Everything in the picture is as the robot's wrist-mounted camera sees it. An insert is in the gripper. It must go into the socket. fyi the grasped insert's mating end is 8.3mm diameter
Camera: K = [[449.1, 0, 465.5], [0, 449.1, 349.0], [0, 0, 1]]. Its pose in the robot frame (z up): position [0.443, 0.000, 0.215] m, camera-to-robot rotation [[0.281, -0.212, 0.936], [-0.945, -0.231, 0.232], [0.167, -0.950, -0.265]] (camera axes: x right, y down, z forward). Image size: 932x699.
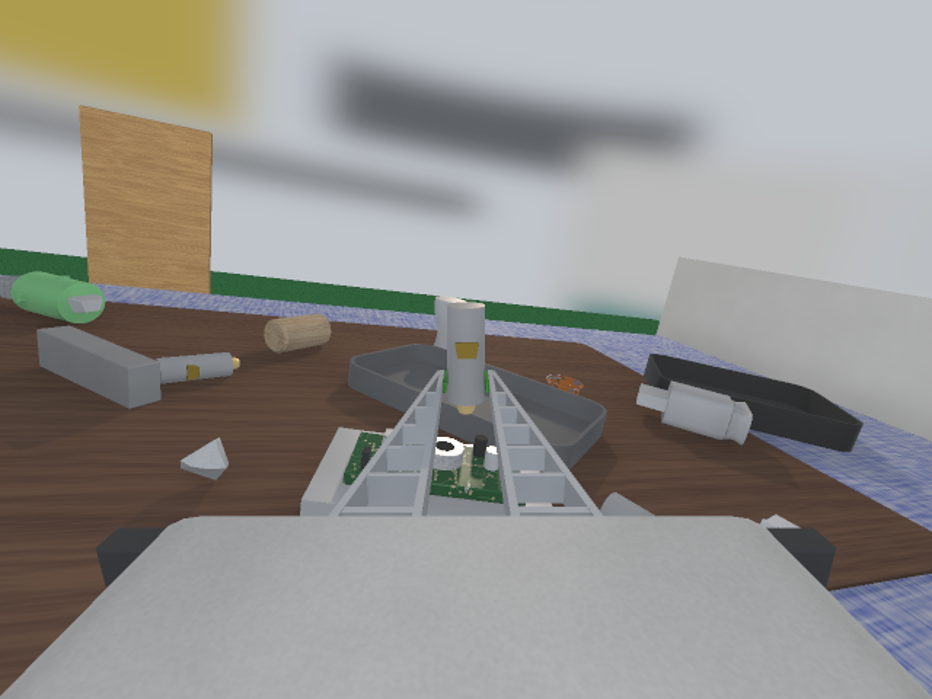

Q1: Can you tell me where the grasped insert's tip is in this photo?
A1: (466, 411)

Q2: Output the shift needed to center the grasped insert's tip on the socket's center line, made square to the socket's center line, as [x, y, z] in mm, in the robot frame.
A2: [-2.5, 6.2, 0.0]

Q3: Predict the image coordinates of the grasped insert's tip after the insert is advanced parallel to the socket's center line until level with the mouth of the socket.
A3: (459, 447)

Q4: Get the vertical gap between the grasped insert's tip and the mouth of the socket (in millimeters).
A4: 17.6 mm

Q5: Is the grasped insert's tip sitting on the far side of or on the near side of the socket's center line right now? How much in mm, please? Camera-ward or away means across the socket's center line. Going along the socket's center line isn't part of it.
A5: far side, 1.0 mm

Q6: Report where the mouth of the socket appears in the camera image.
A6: (444, 445)

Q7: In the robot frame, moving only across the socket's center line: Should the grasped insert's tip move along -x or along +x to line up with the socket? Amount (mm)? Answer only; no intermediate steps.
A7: -x, 2.5 mm

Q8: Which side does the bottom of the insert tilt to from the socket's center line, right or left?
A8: right

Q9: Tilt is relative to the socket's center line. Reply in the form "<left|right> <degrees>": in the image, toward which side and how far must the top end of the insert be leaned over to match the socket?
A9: right 10

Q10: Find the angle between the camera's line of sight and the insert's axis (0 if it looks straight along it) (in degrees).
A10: 67°

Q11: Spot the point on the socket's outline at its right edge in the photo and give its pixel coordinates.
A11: (454, 447)

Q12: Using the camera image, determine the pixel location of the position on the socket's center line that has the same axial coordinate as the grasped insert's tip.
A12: (450, 409)

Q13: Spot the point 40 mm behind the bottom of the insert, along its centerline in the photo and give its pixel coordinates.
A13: (466, 321)
